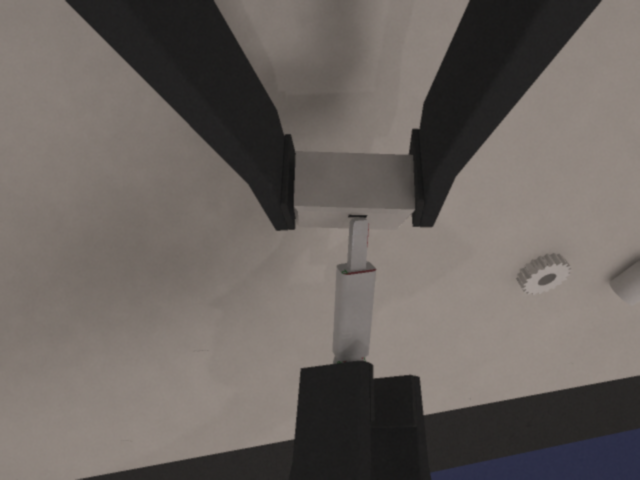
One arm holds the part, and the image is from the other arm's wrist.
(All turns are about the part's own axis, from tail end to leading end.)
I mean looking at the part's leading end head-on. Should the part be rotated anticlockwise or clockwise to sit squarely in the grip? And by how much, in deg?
18° anticlockwise
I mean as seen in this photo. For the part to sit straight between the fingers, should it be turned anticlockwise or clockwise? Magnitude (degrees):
18° anticlockwise
